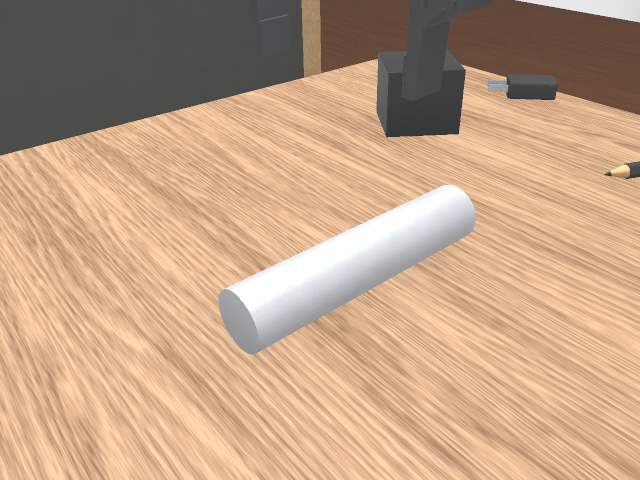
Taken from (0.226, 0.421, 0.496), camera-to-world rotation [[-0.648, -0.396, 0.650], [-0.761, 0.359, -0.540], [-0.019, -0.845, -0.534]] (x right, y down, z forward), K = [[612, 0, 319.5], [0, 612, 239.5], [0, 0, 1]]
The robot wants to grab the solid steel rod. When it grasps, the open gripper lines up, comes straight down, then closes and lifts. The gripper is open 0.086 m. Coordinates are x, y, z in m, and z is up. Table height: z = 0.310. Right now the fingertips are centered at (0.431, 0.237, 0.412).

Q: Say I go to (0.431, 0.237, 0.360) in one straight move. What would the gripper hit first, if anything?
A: Nothing
